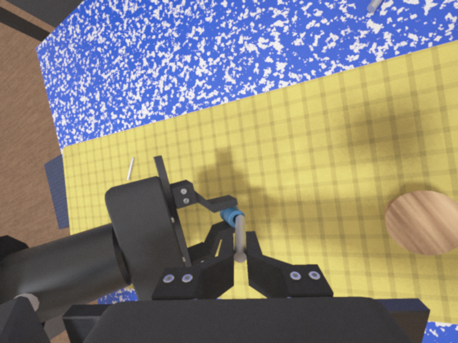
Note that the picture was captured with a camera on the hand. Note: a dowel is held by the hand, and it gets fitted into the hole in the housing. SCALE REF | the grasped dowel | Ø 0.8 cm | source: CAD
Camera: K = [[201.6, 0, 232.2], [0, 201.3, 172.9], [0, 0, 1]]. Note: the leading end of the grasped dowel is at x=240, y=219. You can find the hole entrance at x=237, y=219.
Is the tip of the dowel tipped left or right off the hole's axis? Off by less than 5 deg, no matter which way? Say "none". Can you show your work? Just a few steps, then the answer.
Tip at x=240, y=219
30 mm back along its center line: x=240, y=240
If it were straight, that would be at x=256, y=232
The difference has a component of 14.7 px left
At about 1.31 px/mm, that's 14.7 / 1.31 = 11.2 mm
Its rear end leans asin(11.2 / 30) = 22° that way, so its tip points right
Answer: right
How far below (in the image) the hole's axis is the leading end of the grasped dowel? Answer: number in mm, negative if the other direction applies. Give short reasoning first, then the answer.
Tip at x=240, y=219, hole at x=237, y=219
Gap along the axis ≈ 3.1 mm
Pushed straight in, it lands at x=239, y=218
Its miss has a component of 0.9 px up in the image
Scale that way ≈ 1.14 px/mm
Offset = 0.9 / 1.14 = 0.8 mm
Answer: -0.8
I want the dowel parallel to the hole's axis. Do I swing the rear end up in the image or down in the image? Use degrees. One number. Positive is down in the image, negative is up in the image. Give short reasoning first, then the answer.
Tip at x=240, y=219
30 mm back along its center line: x=240, y=240
If it were straight, that would be at x=256, y=232
The difference has a component of 7.7 px down in the image
At about 1.37 px/mm, that's 7.7 / 1.37 = 5.6 mm
Its rear end leans asin(5.6 / 30) = 11° that way, so its tip points up in the image
Answer: -11
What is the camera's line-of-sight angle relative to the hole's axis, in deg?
28 deg
